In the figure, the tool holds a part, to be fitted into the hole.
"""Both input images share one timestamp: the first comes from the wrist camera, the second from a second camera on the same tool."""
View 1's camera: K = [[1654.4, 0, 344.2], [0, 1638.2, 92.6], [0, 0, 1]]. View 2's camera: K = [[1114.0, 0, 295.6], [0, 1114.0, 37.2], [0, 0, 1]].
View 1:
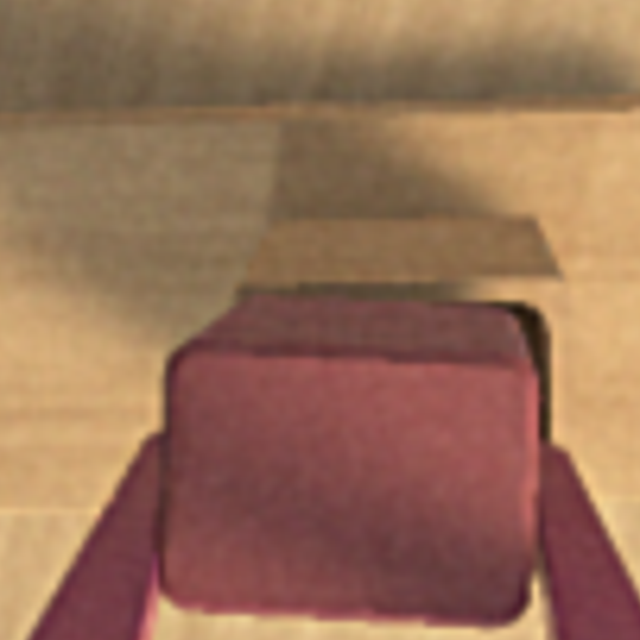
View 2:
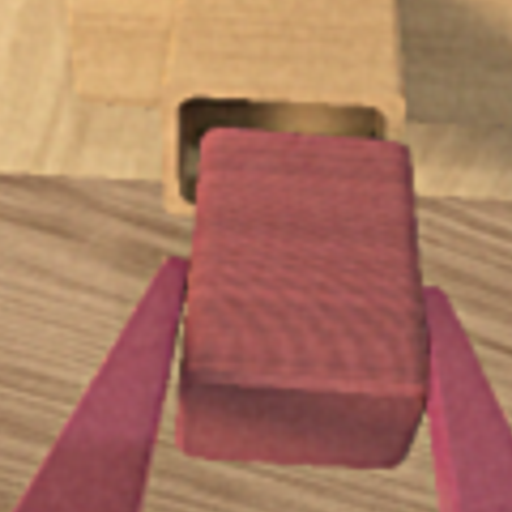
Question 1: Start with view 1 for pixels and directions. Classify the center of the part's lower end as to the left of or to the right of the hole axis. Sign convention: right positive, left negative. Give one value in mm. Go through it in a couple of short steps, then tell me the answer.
Leading end at [370, 406], hole at [403, 408]
Gap along the axis ≈ 3.0 mm
Pushed straight in, it lands at [371, 399]
Its miss has a component of 33.1 px left
Scale that way ≈ 8.63 px/mm
Offset = 33.1 / 8.63 = 3.8 mm
Answer: -3.8
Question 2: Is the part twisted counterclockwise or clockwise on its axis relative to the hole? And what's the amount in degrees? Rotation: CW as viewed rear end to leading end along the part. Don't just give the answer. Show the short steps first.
Across its leading end, its midline runs from [234, 399] to [508, 412]
Matched to the hole, that would run from [234, 408] to [508, 404]
So it's rolled about 4° clockwise
Answer: 4° clockwise
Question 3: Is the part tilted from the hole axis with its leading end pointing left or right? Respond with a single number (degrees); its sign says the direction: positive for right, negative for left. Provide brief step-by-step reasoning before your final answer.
Leading end at [370, 406]
30 mm back along its center line: [354, 456]
If it were straight, that would be at [363, 492]
The difference has a component of 10.2 px left
At about 10.41 px/mm, that's 10.2 / 10.41 = 1.0 mm
Its rear end leans asin(1.0 / 30) = 2° that way, so its leading end points right
Answer: 2
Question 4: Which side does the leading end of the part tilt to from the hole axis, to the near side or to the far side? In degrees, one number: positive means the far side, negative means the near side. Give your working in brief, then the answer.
Leading end at [370, 406]
30 mm back along its center line: [354, 456]
If it were straight, that would be at [363, 492]
The difference has a component of 35.2 px to the near side
At about 10.04 px/mm, that's 35.2 / 10.04 = 3.5 mm
Its rear end leans asin(3.5 / 30) = 7° that way, so its leading end points to the far side
Answer: 7
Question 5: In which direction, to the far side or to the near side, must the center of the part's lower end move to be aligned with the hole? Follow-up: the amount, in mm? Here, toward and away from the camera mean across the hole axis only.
0.9 mm to the far side
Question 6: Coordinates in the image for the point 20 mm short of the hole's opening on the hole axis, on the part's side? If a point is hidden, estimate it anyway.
[403, 462]
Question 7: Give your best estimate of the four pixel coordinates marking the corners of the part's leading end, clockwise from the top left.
[238, 304], [511, 316], [504, 510], [231, 495]
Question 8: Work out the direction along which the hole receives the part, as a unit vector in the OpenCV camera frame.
[0.04, -0.09, 1.00]
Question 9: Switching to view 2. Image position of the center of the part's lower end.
[301, 177]
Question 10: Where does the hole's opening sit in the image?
[279, 158]
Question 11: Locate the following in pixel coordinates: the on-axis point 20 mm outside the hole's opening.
[274, 249]
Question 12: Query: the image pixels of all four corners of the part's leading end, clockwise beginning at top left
[210, 126], [406, 141], [384, 224], [203, 210]
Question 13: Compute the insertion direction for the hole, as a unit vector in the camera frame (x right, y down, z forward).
[0.03, -0.61, 0.79]
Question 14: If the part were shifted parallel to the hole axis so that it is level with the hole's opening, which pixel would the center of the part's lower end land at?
[302, 164]
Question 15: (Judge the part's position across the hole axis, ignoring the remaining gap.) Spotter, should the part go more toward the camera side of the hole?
Yes
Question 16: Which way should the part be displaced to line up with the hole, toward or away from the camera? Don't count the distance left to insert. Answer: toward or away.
toward
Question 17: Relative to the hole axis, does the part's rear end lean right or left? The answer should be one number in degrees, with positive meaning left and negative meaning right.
-1
